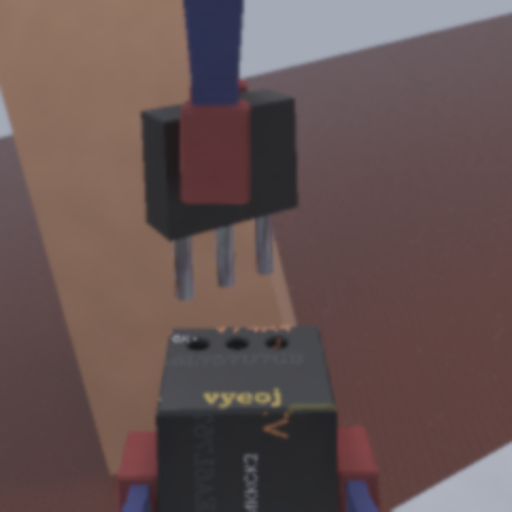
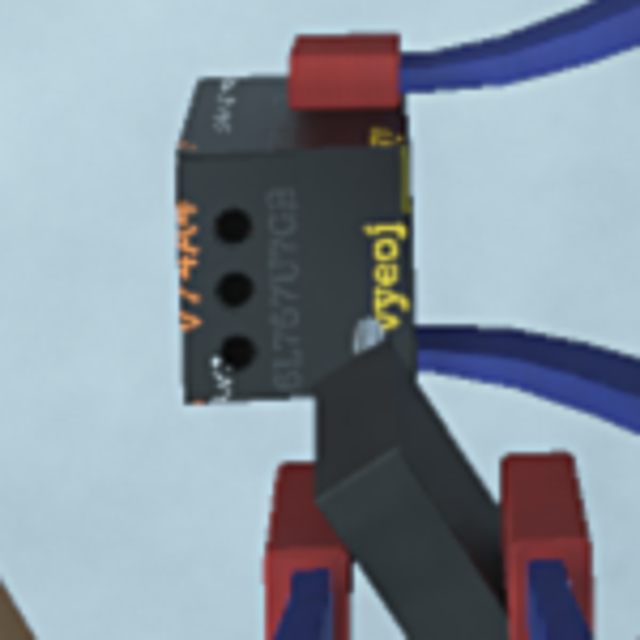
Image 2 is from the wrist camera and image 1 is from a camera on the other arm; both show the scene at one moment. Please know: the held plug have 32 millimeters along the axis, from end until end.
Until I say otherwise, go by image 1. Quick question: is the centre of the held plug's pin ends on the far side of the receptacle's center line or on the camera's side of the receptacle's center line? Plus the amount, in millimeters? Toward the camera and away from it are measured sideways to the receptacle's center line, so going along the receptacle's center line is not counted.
20.5 mm to the camera's side
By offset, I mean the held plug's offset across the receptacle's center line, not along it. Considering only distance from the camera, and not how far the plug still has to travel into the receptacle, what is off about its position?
It is too close to the camera
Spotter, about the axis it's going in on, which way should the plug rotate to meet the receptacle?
Clockwise
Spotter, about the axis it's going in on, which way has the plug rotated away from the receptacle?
Counterclockwise
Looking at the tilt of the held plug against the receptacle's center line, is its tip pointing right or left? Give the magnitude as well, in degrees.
1° right
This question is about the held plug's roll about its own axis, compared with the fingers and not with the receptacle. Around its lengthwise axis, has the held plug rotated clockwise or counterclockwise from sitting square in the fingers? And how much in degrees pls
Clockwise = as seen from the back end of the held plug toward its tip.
30° counterclockwise
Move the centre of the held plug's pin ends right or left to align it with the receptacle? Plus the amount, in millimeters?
1.9 mm right
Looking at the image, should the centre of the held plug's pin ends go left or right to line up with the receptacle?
right
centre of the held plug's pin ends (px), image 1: [226, 283]
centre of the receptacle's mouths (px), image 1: [237, 343]
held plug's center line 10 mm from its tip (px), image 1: [224, 228]
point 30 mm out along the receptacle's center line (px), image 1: [234, 198]
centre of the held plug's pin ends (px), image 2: [407, 391]
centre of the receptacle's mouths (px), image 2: [235, 292]
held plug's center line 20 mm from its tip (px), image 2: [420, 503]
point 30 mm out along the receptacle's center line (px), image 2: [213, 427]
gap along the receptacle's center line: 22.1 mm
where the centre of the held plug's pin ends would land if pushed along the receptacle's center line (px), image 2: [401, 295]
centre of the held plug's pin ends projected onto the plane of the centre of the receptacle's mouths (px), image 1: [229, 404]
